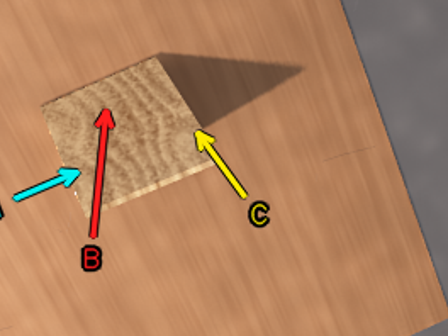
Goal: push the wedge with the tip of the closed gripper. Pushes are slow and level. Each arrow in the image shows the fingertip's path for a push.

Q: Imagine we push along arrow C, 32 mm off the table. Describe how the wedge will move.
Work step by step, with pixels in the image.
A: The push goes from (244, 195) to (198, 133).
In the image, it goes mostly up.
The center of mass is at (124, 142). Projected to the push's height, it's at (131, 147).
The push's line passes right of the center of mass.
Pushing up, right of the center of mass, turns it counterclockwise.
Answer: It slides, and turns counterclockwise by about 40° (seen from above).
